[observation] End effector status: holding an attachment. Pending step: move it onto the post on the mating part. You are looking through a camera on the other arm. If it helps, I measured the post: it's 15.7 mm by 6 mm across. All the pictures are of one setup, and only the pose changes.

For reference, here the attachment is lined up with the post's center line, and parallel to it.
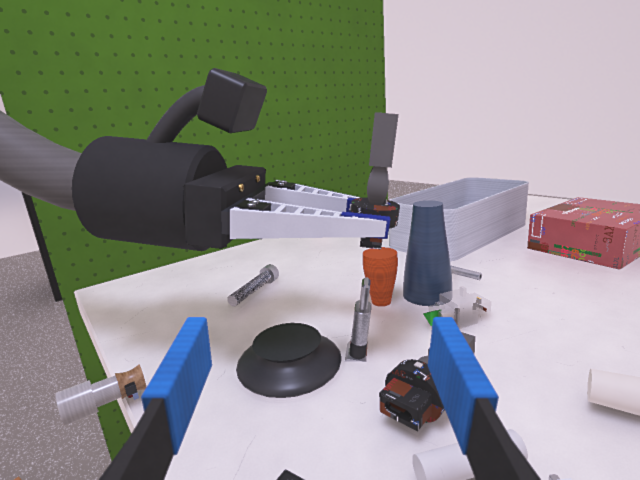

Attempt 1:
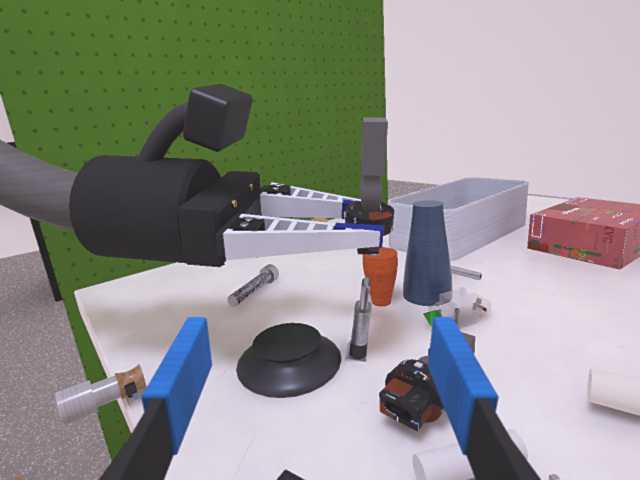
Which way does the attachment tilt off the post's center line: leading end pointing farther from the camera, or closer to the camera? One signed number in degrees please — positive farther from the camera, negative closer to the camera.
7
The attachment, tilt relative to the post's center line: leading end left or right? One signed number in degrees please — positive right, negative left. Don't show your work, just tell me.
3
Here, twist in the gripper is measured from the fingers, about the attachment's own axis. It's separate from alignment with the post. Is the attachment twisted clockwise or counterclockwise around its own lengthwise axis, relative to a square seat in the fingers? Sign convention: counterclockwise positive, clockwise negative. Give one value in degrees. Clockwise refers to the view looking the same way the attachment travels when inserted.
5
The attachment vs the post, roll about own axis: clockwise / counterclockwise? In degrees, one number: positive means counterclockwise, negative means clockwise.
5
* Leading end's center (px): (367, 246)

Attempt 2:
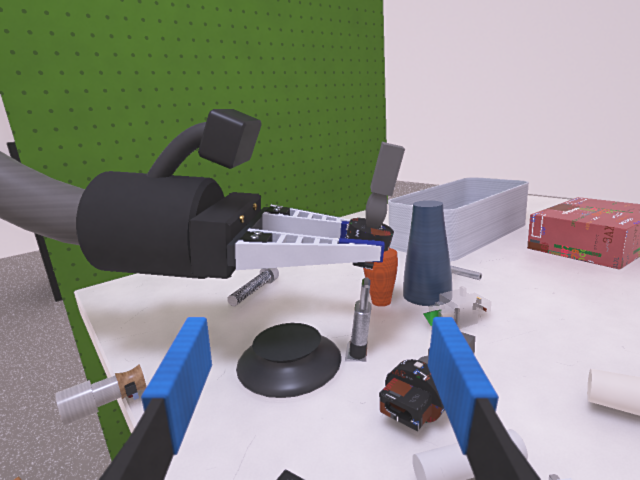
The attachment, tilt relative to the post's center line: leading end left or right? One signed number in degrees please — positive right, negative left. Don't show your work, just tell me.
-8
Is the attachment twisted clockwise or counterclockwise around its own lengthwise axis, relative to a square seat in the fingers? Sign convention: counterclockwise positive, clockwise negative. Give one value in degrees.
0
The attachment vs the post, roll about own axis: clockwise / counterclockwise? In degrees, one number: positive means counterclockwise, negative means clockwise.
4
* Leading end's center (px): (362, 261)

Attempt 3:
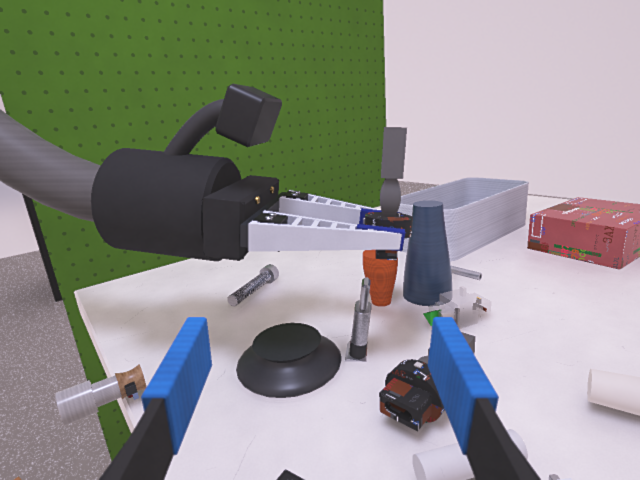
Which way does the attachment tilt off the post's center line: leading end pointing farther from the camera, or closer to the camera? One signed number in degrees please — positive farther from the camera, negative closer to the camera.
-6
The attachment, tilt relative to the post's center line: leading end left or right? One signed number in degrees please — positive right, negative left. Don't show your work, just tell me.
3
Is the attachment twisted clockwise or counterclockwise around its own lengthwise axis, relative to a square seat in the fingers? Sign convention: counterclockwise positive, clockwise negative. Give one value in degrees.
0
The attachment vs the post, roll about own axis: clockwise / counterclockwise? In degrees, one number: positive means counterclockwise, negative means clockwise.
0
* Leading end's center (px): (385, 255)

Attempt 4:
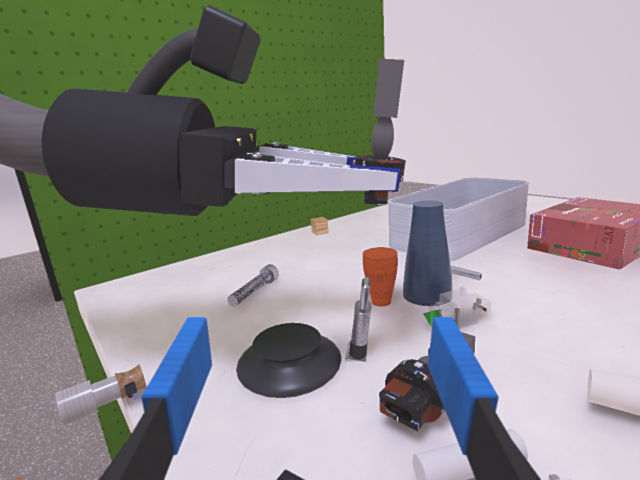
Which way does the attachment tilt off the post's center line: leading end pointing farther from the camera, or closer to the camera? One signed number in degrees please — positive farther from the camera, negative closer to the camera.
0
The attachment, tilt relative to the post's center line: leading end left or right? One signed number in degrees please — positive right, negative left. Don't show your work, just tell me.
0
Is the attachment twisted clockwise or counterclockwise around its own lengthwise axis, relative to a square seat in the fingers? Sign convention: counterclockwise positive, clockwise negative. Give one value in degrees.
-7
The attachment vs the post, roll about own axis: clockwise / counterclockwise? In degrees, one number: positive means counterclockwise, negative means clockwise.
0
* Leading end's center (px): (375, 200)

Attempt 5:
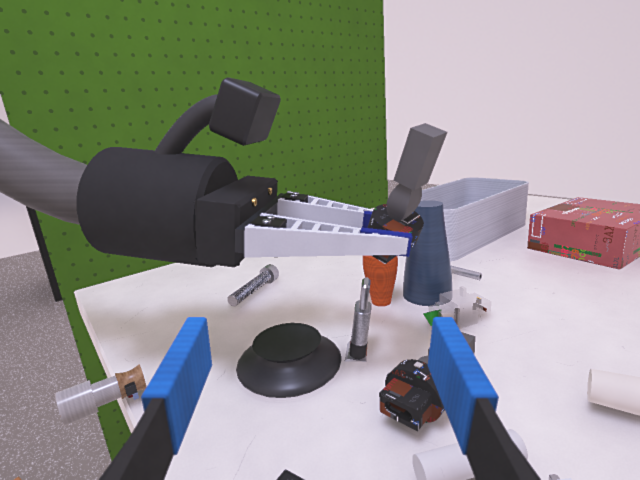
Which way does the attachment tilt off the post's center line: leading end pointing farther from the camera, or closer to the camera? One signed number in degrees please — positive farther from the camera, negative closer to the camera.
15
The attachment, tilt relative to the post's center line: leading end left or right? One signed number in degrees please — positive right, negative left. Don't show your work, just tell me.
-9
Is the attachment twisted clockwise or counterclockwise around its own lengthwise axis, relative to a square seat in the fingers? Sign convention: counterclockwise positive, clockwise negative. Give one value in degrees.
-27
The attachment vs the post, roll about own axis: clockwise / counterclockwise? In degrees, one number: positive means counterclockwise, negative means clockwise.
-28
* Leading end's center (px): (385, 252)

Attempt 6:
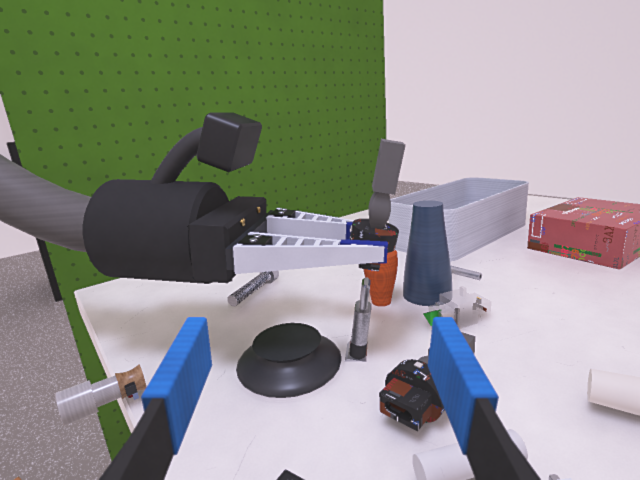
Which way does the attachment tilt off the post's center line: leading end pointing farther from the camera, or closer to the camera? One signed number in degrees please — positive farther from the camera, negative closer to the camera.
0
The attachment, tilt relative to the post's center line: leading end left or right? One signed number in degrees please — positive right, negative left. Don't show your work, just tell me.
-4
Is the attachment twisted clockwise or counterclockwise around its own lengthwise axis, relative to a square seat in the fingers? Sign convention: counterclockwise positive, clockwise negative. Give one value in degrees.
4
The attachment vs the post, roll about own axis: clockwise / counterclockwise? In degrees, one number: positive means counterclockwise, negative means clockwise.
4
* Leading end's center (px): (368, 263)

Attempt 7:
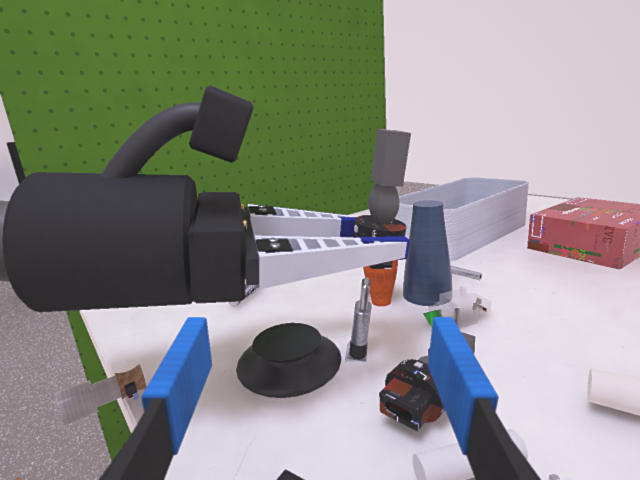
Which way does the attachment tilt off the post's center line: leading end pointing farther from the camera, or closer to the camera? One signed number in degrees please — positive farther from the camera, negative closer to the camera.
0
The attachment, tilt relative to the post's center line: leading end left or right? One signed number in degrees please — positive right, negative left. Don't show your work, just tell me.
-1
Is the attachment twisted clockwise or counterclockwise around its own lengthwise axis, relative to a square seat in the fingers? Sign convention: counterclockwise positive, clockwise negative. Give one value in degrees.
0
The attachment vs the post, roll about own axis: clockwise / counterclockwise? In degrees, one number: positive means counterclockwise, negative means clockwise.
22
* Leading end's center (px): (375, 261)
